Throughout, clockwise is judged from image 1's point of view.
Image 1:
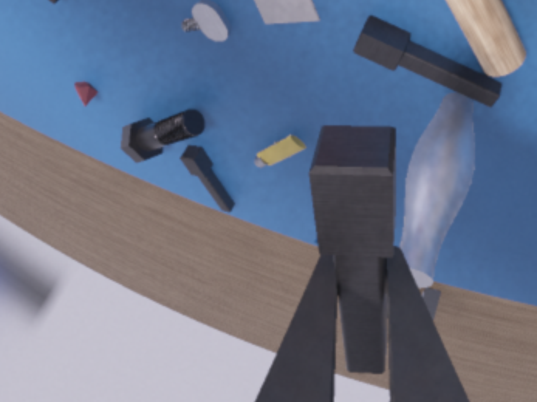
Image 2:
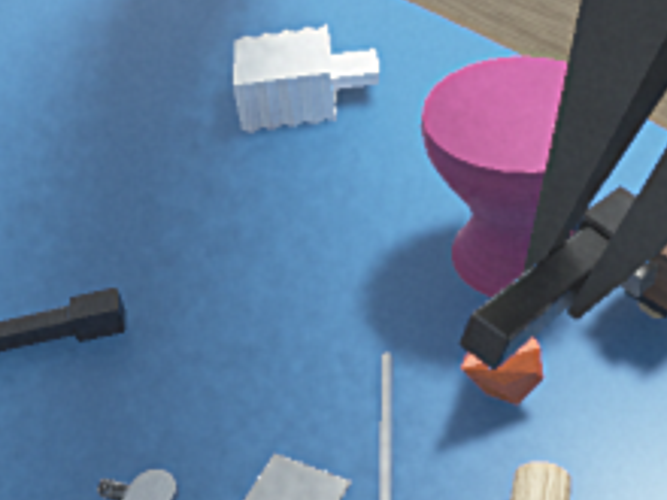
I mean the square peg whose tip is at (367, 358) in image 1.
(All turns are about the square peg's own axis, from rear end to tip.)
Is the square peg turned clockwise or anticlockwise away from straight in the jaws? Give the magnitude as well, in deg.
5.1° clockwise
